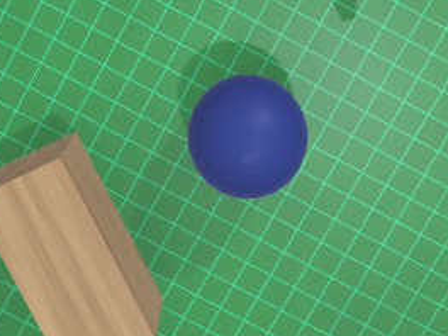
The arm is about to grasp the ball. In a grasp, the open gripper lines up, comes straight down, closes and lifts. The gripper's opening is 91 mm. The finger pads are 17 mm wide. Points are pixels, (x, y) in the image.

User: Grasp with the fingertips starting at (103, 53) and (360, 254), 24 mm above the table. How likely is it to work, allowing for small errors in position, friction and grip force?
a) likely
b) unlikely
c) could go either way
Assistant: c
